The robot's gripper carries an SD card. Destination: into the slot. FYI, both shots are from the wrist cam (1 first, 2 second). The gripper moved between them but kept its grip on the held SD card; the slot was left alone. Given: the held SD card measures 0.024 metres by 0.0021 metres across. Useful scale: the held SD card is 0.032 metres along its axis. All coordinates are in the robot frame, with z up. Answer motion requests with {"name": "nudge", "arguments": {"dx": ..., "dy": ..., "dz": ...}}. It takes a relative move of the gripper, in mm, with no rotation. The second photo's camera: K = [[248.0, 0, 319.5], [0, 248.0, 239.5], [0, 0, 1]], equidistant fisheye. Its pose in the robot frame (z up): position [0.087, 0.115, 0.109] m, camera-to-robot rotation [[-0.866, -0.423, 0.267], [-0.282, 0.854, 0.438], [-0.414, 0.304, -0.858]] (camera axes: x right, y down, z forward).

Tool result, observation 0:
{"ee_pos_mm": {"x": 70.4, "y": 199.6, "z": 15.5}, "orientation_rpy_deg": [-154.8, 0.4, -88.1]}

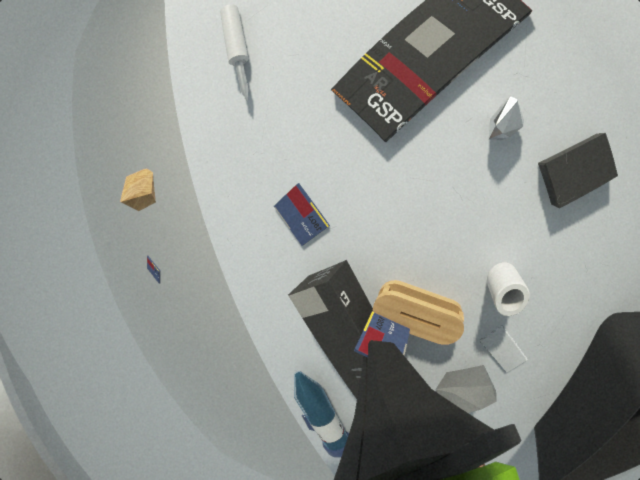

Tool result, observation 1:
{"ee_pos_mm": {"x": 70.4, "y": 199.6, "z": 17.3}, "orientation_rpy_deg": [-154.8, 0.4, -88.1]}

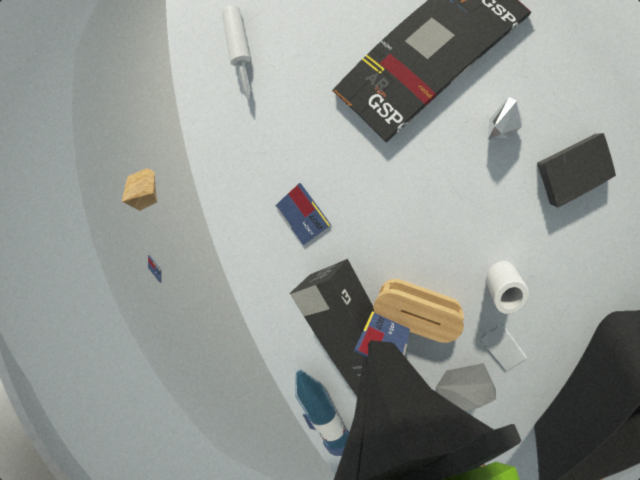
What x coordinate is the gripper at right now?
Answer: 70.4 mm

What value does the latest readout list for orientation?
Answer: [-154.8, 0.4, -88.1]

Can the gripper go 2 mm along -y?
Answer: {"name": "nudge", "arguments": {"dx": 0.0, "dy": -2.0, "dz": 0.0}}
